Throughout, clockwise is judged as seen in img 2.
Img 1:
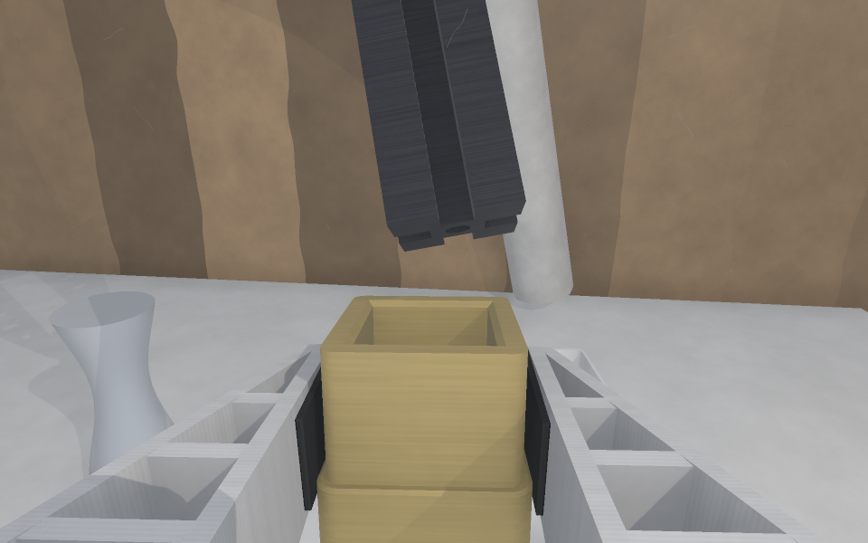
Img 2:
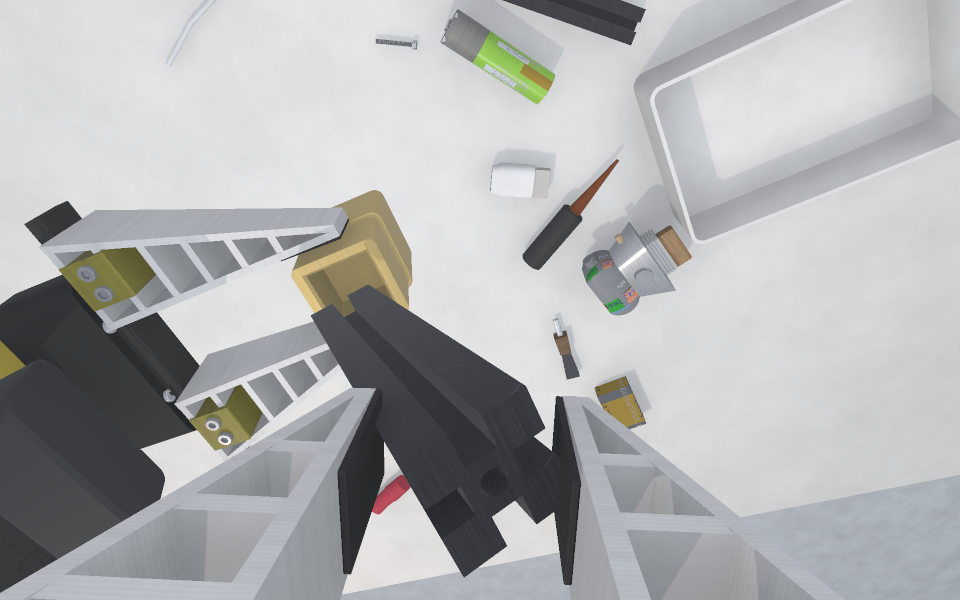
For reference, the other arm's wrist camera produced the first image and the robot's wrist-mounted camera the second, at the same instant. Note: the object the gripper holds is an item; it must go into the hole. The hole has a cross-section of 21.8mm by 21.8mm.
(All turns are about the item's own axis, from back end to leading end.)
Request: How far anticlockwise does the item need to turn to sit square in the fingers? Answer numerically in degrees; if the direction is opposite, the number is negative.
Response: -28
